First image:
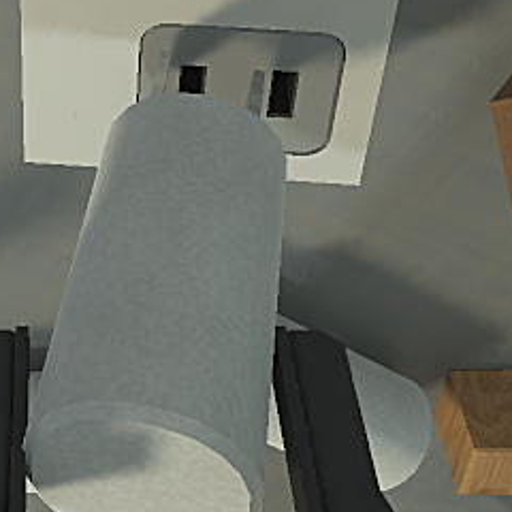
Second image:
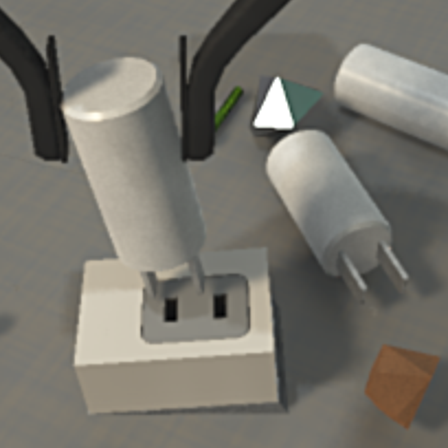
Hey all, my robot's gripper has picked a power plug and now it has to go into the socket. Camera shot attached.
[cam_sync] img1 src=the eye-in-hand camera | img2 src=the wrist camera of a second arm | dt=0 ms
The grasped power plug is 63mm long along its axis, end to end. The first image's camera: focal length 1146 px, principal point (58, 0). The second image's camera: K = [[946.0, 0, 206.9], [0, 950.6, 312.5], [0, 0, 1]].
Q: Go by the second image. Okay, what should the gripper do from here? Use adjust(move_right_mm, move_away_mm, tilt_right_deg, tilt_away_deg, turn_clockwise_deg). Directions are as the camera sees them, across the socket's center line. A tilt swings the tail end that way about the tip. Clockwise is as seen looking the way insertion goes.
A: adjust(3.7, -5.0, 6, -2, -5)
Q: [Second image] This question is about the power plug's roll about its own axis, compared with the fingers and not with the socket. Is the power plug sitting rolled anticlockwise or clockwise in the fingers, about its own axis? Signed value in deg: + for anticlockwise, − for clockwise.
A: -5
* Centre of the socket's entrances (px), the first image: (237, 91)
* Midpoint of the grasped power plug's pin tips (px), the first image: (209, 77)
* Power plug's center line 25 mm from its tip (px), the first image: (187, 204)
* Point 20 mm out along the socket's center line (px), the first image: (241, 193)
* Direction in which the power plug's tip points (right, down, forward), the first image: [0.21, -0.55, 0.81]
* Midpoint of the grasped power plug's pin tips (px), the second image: (178, 289)
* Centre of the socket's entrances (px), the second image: (195, 307)
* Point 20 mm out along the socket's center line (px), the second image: (186, 252)
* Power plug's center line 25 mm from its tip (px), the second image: (154, 217)
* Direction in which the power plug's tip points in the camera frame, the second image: [0.21, 0.67, 0.71]
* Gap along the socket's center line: 2.7 mm
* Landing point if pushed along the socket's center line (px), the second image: (179, 296)
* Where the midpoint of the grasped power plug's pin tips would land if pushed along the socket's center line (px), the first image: (209, 65)
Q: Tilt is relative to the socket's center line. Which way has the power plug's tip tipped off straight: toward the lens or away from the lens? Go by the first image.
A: Away from the lens, by 2°.
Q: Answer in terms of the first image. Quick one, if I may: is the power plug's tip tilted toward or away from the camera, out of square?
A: Away
